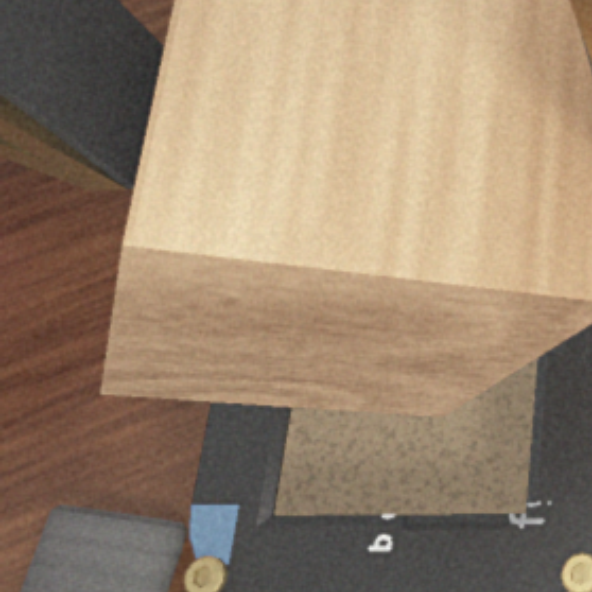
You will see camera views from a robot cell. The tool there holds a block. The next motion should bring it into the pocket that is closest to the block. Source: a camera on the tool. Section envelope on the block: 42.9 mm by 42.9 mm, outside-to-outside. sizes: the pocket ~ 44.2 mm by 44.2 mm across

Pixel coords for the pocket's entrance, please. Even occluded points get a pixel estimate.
[412, 385]
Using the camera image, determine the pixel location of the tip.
[303, 253]
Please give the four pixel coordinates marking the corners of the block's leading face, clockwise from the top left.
[168, 91], [463, 142], [437, 413], [106, 390]
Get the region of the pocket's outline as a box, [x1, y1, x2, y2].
[269, 267, 543, 514]
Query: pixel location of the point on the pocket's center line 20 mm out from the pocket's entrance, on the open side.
[378, 359]
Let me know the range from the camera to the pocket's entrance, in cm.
22.8 cm
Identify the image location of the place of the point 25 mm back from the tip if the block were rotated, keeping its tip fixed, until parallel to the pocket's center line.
[229, 187]
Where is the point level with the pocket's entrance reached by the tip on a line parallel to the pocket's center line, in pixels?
[412, 349]
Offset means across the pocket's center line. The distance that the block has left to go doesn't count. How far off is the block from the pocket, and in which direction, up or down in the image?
6.6 mm up
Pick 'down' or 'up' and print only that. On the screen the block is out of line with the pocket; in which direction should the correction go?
down
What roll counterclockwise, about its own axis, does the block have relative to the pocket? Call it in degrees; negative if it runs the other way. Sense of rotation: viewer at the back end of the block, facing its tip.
1
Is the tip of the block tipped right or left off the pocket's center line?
left
